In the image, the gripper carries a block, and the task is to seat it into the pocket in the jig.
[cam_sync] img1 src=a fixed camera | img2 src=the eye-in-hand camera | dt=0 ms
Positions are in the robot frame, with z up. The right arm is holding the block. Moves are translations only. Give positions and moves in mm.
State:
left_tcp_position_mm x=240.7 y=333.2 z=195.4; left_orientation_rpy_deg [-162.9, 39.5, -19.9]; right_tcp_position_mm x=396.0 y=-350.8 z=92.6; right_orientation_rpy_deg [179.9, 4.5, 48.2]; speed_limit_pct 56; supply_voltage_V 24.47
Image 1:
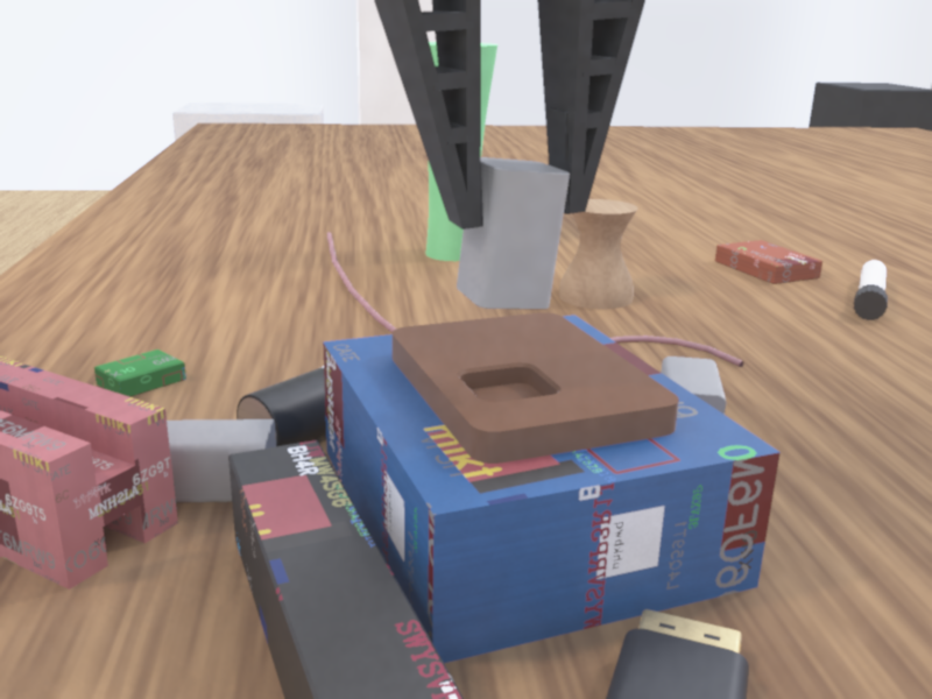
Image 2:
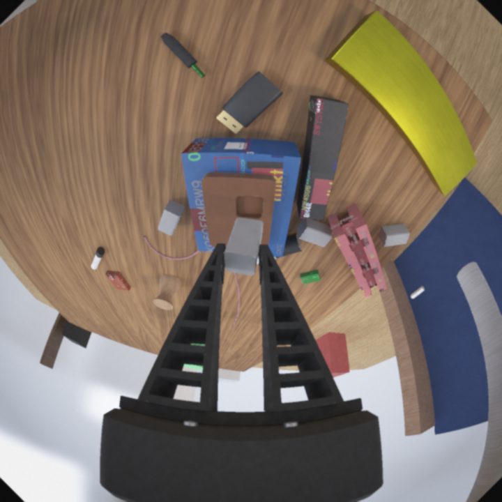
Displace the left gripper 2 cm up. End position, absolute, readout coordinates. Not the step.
x=240.7 y=333.2 z=215.4
